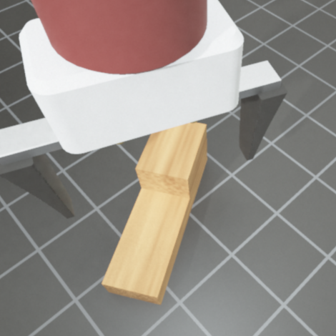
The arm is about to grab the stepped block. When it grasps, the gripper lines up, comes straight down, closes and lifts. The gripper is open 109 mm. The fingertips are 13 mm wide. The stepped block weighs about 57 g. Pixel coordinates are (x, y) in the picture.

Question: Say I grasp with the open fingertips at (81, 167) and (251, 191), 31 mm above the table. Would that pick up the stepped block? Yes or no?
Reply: Yes
